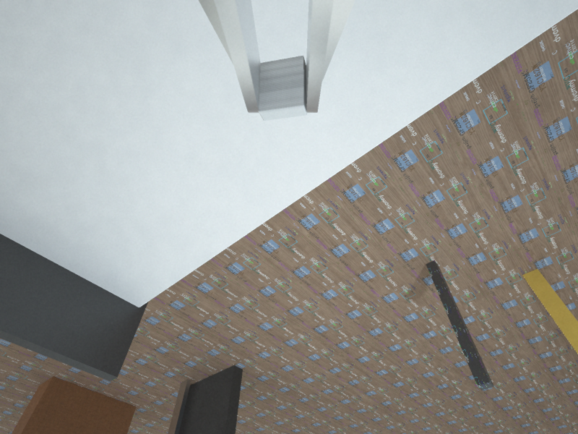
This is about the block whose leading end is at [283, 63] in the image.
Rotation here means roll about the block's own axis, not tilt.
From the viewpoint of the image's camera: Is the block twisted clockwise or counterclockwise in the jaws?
Counterclockwise
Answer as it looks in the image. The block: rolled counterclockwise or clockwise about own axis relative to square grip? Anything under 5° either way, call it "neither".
Counterclockwise
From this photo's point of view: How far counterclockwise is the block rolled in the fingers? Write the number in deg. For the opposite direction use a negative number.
+12
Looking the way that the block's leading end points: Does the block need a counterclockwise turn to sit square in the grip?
No
